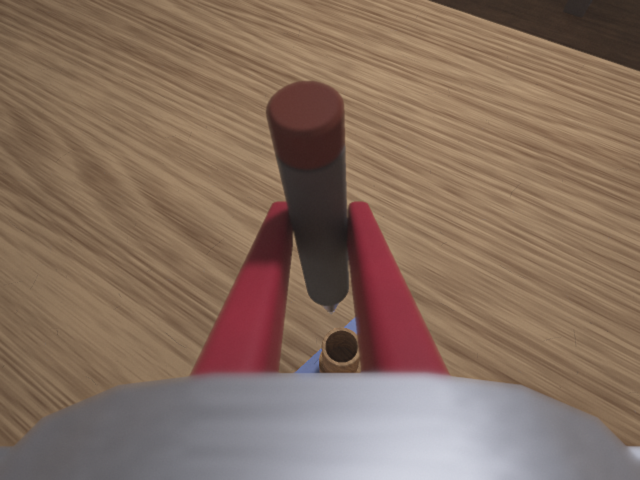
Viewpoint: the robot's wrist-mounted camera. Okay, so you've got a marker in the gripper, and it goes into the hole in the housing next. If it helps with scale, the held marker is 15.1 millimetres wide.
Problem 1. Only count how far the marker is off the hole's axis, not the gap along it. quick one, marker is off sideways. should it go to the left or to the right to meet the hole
to the right

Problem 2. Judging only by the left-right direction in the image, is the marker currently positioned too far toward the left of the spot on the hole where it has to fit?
Yes

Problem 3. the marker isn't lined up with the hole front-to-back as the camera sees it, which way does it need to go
forward, toward the camera

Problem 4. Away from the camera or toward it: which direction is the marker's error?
Away from the camera.

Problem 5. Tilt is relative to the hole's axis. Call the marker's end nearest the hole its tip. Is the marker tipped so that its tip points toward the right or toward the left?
Its tip points toward the right.

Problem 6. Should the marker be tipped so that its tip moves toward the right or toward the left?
Its tip should move toward the left.
